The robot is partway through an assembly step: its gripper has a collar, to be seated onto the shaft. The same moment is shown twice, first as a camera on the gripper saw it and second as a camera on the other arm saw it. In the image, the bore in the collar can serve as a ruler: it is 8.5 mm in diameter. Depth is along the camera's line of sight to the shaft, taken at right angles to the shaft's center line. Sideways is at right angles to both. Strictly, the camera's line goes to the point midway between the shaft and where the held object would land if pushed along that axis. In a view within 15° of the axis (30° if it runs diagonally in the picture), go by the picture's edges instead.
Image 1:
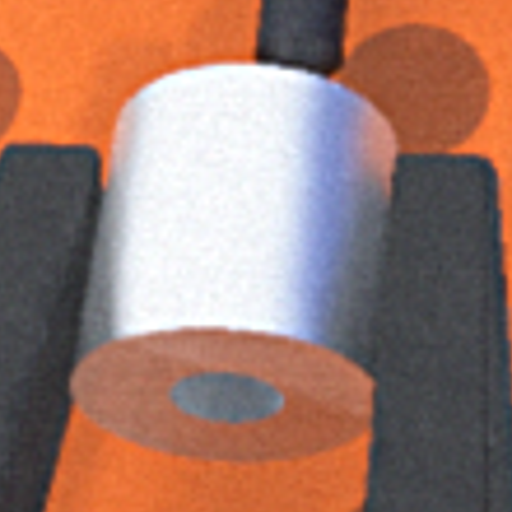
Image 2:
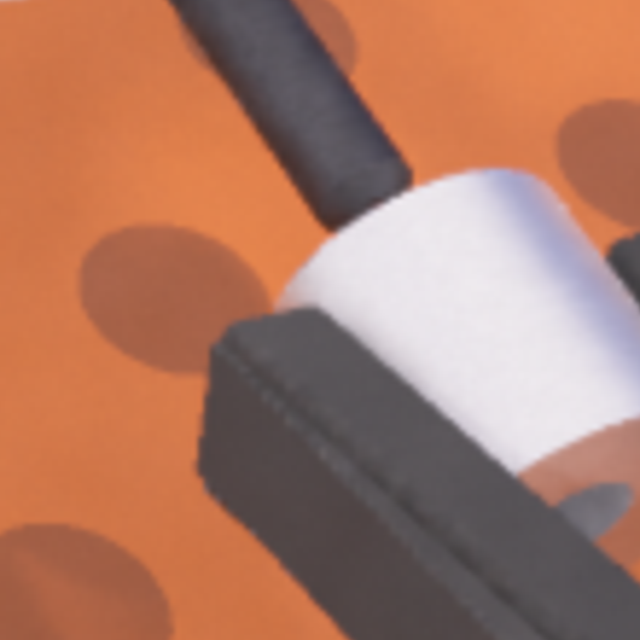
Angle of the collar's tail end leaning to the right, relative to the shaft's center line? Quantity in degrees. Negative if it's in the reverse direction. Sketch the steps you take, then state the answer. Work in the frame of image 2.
Leading end at (408, 280)
20 mm back along its center line: (563, 505)
If it were straight, that would be at (563, 505)
The difference has a component of 0.0 px to the left
At about 15.47 px/mm, that's 0.0 / 15.47 = 0.0 mm
Its tail end leans asin(0.0 / 20) = 0° that way
=> 0
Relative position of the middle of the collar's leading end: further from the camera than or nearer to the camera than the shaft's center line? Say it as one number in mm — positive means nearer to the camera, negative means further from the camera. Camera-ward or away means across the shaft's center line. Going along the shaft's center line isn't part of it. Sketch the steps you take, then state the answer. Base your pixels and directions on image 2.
Image 2: leading end at (408, 280), shaft at (377, 214)
Image 1: leading end at (257, 140), shaft at (296, 76)
Let g be the gap along the axis, d the offset away from image 2's camera, and s the offset to the right in image 2
s ≈ -0.8 mm
In image 2 it looks 5.0 mm out along the axis: 0.87 g + 0.48 d = 5.0
In image 1 it looks -2.7 mm across the axis (right is positive): 0.71 d + 0.71 s = -2.7
Solving: g = 7.4 mm, d = -3.0 mm
=> +3.0
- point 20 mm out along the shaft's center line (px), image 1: (273, 298)
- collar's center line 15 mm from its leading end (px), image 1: (236, 315)
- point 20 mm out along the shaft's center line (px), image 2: (526, 429)
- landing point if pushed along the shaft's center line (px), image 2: (356, 204)
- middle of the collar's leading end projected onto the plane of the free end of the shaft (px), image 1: (266, 63)
